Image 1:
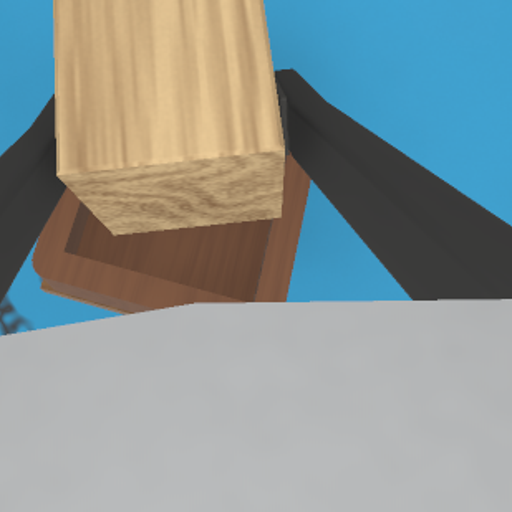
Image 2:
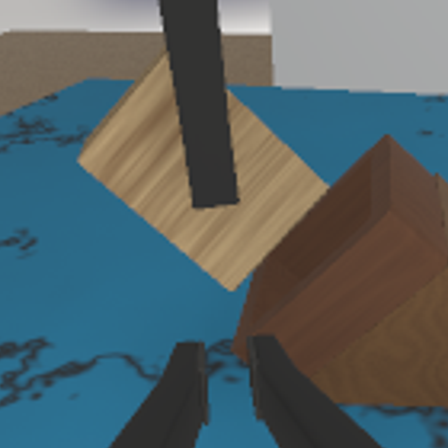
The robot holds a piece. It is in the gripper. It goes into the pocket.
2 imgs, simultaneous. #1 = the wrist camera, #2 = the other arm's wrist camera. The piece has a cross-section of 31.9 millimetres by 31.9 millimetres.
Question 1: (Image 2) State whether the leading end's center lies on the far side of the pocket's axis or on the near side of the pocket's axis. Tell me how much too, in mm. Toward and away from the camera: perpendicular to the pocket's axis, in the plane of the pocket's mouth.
2 mm to the far side
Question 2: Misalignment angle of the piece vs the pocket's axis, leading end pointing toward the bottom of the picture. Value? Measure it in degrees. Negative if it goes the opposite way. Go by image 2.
1.3
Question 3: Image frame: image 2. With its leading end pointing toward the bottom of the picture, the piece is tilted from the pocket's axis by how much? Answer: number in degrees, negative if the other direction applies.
1.3
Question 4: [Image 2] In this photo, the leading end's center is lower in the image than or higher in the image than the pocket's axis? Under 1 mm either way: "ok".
lower
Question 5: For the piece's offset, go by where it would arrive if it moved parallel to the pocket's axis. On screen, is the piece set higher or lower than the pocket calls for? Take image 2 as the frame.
lower
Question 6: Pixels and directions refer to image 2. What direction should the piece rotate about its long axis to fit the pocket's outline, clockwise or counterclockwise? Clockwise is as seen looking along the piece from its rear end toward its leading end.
clockwise
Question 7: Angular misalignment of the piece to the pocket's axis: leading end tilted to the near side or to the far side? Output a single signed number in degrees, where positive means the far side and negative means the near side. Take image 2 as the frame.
5.0
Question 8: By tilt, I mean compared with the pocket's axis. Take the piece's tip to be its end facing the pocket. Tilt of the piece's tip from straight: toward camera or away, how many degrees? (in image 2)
Away, 5.0°
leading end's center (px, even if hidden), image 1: [189, 147]
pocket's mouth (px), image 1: [182, 184]
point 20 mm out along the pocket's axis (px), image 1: [180, 153]
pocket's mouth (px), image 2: [312, 238]
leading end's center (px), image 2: [268, 225]
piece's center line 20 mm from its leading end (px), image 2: [207, 170]
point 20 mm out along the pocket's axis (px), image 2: [250, 184]
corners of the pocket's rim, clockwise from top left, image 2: [268, 253], [372, 154], [370, 218], [248, 328]
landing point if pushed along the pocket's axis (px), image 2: [298, 251]
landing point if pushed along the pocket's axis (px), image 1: [190, 162]
